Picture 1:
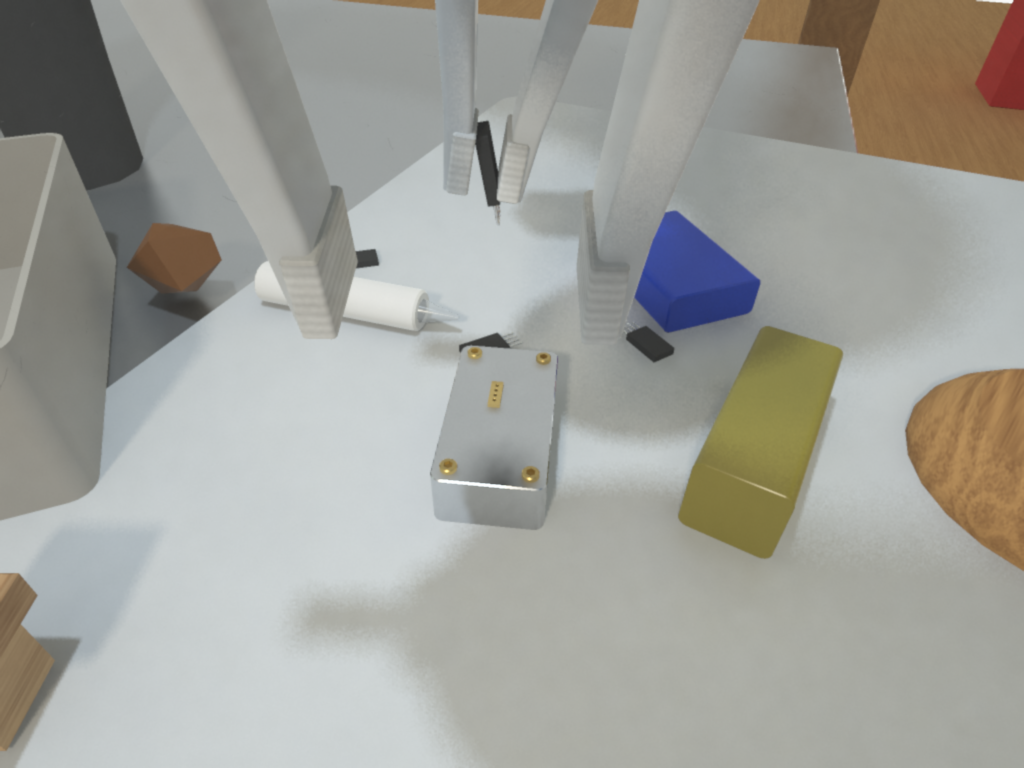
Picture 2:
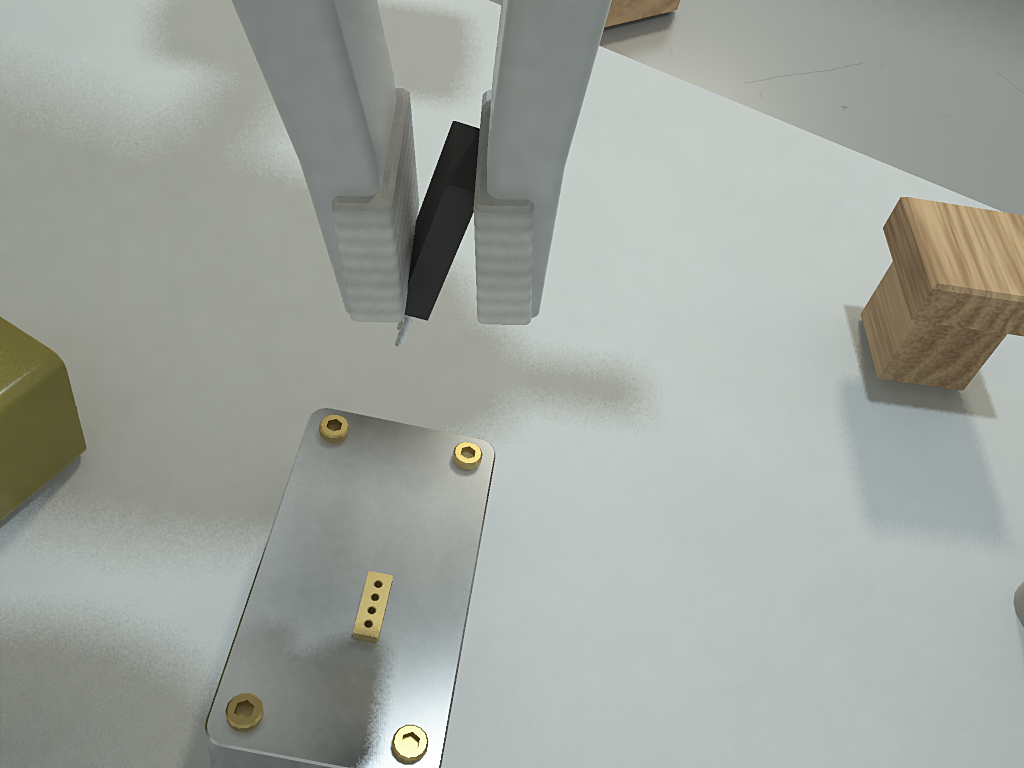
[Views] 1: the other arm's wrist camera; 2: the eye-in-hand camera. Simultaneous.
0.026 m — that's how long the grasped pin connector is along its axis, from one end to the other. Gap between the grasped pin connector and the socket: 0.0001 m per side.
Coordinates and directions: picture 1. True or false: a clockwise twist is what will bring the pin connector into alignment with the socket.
True
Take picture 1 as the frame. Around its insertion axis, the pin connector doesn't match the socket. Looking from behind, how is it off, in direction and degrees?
Counter-clockwise by 6°
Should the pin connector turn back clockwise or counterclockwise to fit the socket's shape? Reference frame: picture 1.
clockwise
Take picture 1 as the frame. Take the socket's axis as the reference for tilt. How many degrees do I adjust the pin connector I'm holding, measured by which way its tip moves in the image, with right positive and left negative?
-10°
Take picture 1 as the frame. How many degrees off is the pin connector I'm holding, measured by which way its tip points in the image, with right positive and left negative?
10°
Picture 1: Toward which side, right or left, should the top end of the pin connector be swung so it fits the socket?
right
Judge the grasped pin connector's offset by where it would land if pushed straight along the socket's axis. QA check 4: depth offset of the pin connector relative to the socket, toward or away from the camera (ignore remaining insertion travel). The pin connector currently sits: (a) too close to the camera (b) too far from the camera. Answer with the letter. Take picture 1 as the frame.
a
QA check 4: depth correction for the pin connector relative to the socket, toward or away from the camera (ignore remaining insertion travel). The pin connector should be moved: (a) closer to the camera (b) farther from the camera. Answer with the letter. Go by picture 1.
b
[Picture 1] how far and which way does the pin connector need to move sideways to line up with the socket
0.8 mm left
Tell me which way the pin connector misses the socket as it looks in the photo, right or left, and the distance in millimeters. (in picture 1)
Right, 0.8 millimeters
